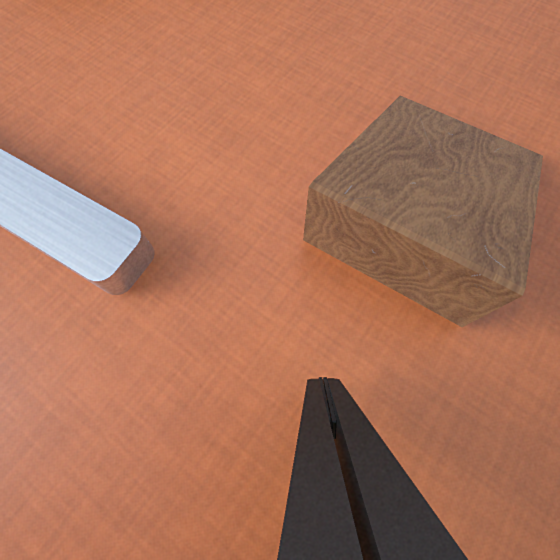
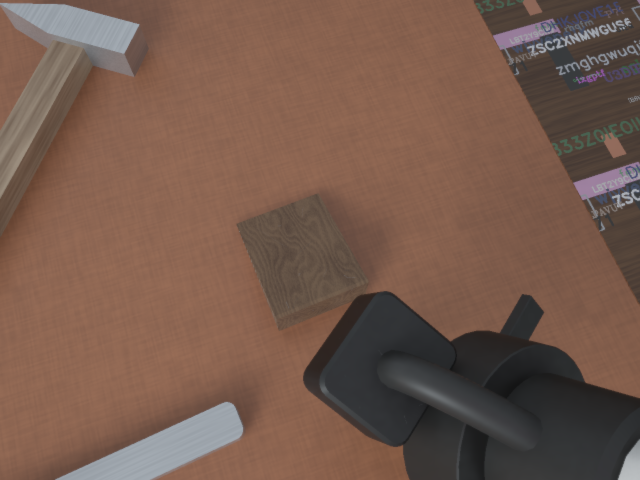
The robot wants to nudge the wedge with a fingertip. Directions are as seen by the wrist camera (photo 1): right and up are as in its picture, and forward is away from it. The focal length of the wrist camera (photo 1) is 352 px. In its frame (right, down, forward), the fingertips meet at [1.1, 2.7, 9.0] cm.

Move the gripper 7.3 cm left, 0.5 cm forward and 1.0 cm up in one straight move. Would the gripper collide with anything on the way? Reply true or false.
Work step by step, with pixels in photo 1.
Path of the gripper's tip: [322, 384] to [49, 342]
Height above the table: 1.0 cm to 1.0 cm
Nothing is in the way.
Answer: false
